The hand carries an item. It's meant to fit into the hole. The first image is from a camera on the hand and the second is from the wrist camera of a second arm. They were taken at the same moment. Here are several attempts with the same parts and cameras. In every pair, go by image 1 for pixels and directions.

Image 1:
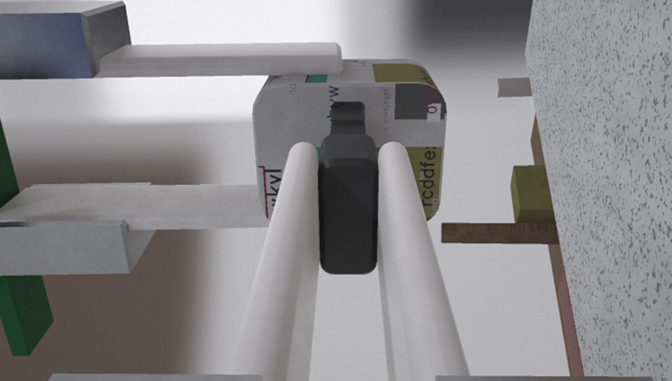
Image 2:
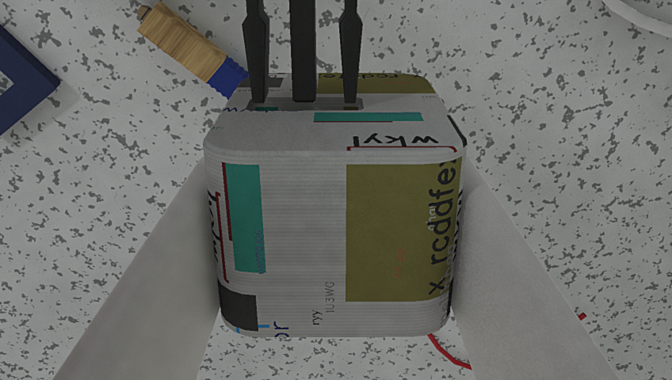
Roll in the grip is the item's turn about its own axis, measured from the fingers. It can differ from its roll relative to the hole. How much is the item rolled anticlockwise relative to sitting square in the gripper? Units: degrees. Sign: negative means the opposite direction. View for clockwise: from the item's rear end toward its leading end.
0
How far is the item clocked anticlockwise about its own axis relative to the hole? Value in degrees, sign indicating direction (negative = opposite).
0

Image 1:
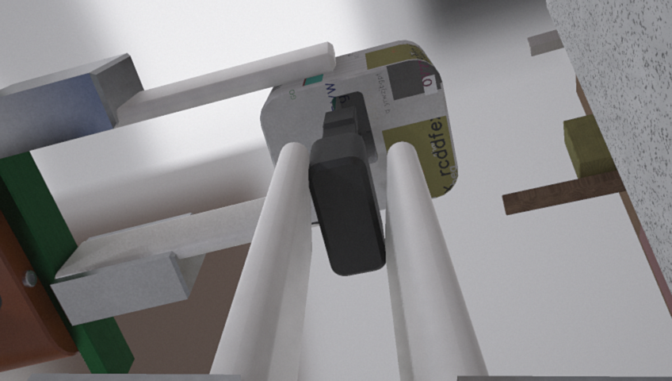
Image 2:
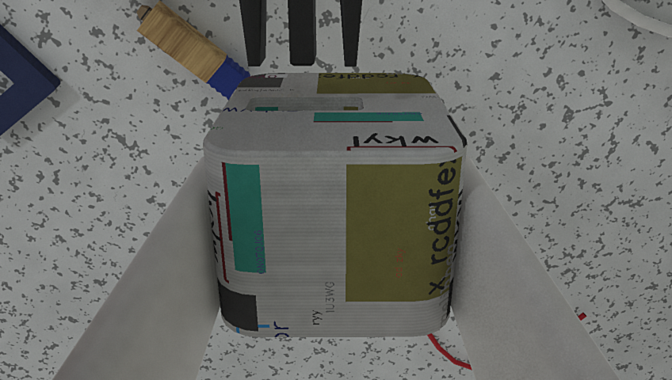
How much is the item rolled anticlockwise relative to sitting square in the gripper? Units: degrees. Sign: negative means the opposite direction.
+13
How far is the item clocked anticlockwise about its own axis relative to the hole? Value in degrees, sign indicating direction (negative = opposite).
-1

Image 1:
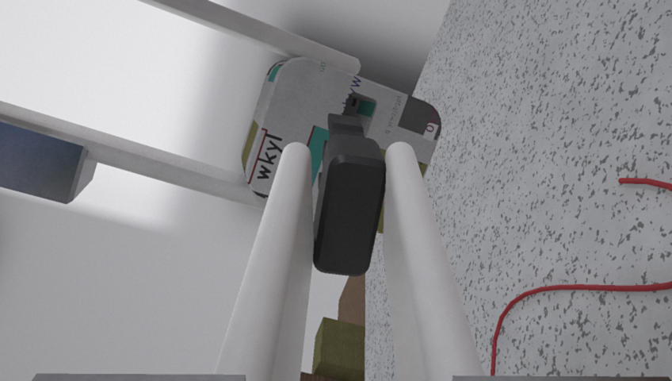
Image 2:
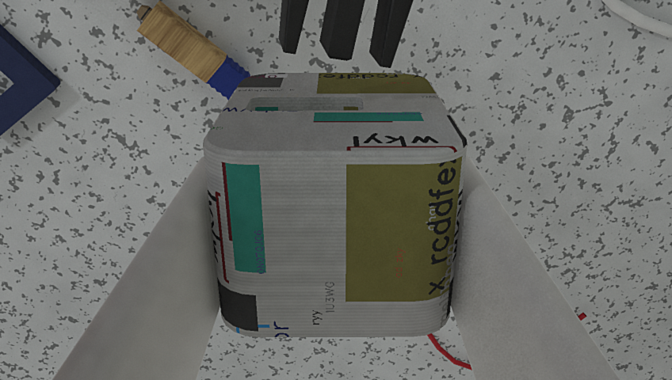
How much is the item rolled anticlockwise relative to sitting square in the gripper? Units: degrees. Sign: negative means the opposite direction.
-10
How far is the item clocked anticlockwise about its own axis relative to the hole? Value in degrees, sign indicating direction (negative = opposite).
+12
